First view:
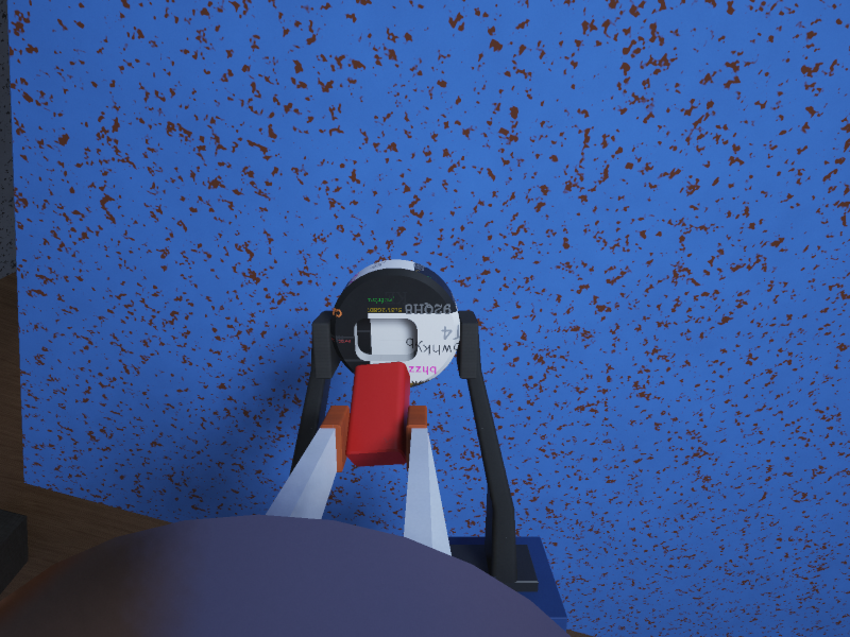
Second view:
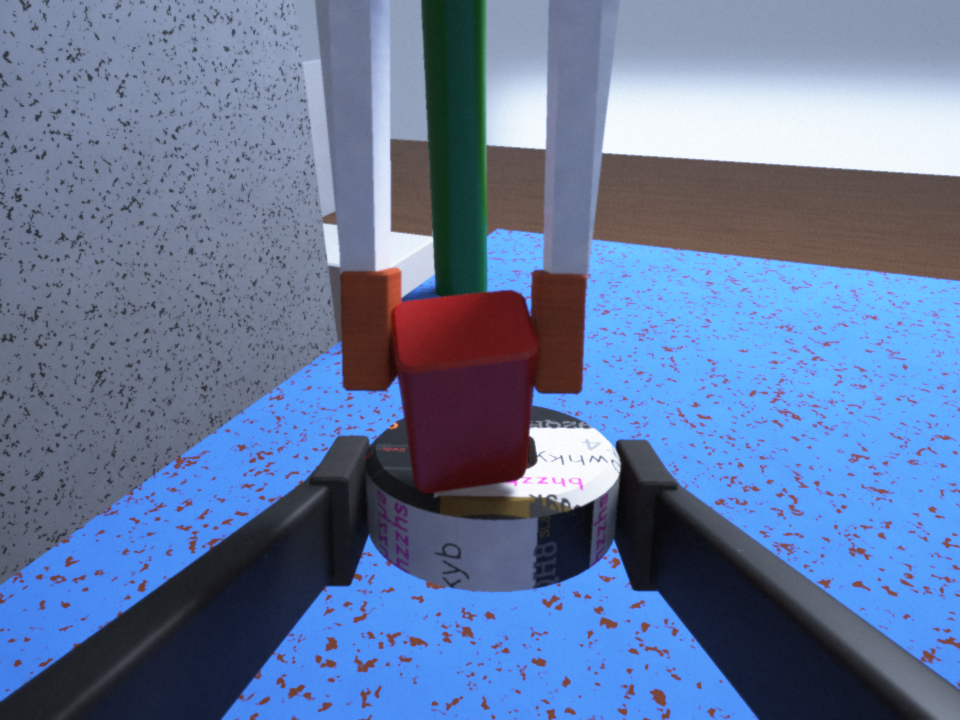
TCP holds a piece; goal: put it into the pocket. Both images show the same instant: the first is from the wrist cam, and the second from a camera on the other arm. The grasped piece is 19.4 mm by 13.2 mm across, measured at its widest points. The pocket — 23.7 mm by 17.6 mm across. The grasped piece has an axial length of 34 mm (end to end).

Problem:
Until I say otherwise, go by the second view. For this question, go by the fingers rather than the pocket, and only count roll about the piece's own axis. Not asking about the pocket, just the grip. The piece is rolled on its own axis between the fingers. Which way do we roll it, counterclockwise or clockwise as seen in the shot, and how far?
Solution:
Clockwise, 10°
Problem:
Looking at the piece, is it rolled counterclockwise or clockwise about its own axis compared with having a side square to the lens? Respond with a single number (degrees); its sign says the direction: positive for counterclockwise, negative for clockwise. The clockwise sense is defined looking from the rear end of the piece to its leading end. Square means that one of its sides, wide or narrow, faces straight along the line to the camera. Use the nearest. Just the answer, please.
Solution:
7
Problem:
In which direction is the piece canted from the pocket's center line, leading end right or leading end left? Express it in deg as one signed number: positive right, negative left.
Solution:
1
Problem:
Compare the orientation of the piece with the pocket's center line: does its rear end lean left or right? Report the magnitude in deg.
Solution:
1° left
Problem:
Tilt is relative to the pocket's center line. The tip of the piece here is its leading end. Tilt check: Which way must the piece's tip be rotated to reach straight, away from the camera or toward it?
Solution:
The tip must be rotated 33° toward the camera.
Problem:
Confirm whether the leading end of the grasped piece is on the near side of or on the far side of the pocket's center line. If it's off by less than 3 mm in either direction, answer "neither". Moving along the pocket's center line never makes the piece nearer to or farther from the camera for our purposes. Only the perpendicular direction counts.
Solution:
near side
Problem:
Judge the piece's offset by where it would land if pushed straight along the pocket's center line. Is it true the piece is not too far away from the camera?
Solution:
Yes
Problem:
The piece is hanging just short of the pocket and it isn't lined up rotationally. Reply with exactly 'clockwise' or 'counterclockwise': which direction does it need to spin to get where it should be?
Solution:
clockwise
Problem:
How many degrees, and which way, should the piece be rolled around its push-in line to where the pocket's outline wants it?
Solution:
10° clockwise.
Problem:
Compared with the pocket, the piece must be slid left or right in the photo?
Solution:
Right
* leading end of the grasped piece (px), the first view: (383, 371)
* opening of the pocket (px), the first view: (386, 340)
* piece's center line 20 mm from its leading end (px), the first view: (379, 420)
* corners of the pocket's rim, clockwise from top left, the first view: (353, 318), (417, 318), (417, 361), (356, 361)
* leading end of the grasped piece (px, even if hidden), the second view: (467, 455)
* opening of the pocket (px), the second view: (474, 449)
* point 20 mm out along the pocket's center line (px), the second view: (475, 349)
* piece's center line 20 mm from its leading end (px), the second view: (464, 386)
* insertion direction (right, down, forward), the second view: [-0.01, 0.95, 0.31]
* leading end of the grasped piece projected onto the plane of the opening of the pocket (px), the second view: (467, 476)
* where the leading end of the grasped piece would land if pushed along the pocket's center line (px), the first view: (384, 366)
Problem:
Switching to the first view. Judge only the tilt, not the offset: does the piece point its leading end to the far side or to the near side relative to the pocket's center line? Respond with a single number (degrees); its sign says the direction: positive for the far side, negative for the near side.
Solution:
-32
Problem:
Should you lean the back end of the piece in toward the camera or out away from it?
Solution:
toward
